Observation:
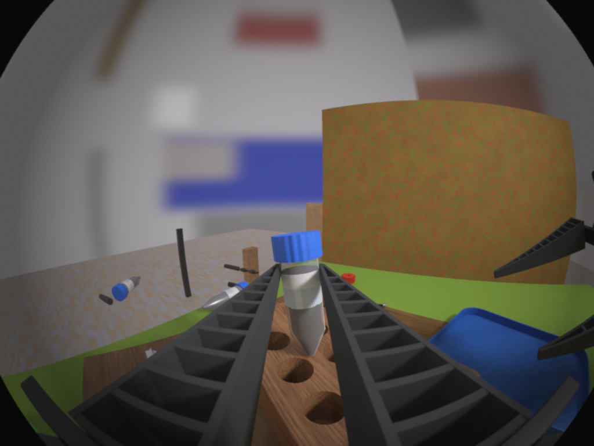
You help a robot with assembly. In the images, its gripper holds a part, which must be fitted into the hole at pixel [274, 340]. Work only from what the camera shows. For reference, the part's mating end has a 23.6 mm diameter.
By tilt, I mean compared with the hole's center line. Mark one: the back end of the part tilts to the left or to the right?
left

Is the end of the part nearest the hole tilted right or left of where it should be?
right

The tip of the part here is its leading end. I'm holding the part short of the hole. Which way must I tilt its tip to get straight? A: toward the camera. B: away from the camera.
B

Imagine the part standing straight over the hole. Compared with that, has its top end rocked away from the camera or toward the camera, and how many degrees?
Away from the camera, 7.3 degrees.

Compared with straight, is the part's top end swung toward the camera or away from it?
The top end is swung away from the camera.

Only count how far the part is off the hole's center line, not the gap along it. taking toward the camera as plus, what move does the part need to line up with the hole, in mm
-19.4 mm

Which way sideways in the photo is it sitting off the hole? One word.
right

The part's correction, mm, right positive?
-26.6 mm

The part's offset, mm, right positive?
26.6 mm
